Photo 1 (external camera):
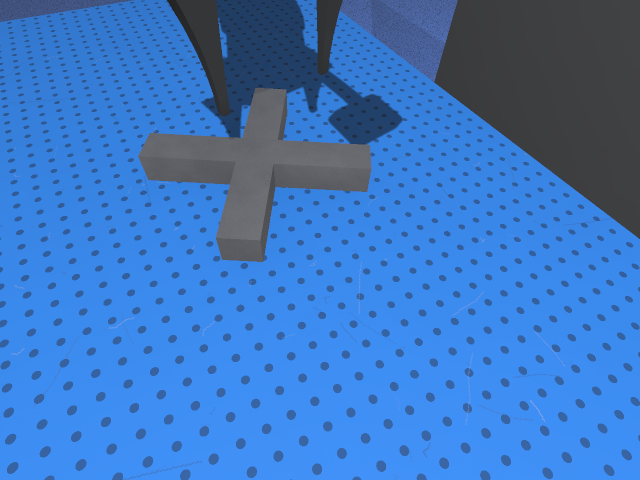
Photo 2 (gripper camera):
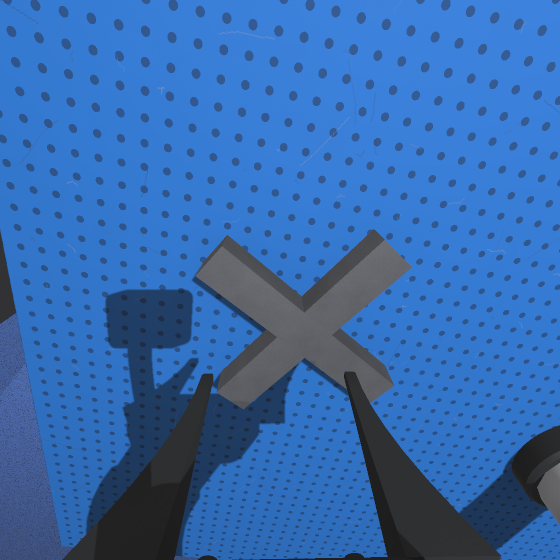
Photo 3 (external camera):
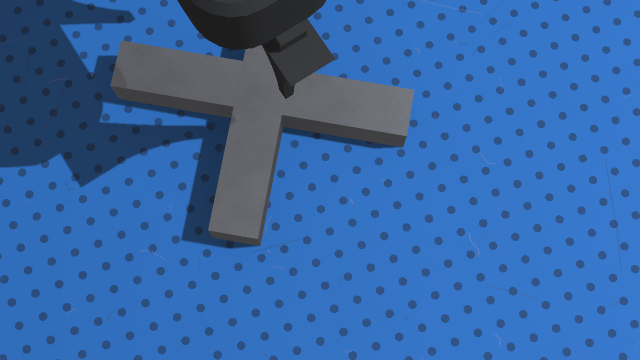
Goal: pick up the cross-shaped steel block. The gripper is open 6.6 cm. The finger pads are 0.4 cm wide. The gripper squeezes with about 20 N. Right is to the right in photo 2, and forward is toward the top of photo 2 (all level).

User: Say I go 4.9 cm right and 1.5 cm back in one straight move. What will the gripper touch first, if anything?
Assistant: Nothing
